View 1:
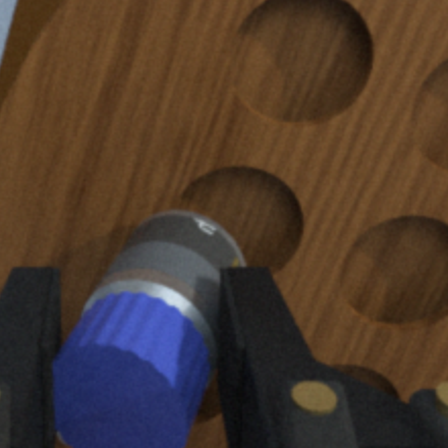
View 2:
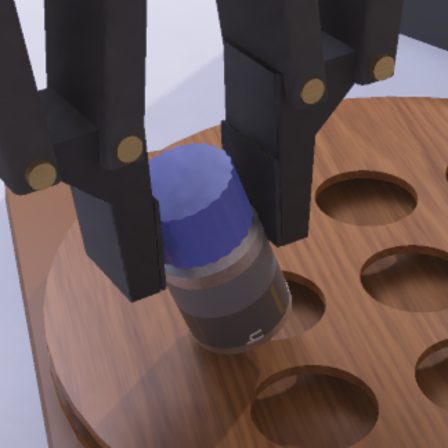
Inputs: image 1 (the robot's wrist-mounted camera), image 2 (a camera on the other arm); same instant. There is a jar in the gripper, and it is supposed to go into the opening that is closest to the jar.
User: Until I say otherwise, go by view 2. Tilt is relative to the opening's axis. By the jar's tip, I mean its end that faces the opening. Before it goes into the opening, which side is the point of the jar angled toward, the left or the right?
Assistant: It's angled toward the right.
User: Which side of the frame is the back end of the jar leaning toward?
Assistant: Left
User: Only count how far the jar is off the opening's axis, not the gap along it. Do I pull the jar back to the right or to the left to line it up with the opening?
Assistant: right
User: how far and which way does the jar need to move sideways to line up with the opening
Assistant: 4.9 mm right
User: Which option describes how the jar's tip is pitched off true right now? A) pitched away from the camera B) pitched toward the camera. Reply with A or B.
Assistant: A
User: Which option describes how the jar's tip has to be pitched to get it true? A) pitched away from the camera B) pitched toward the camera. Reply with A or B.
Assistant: B
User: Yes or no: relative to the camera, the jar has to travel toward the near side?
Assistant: No
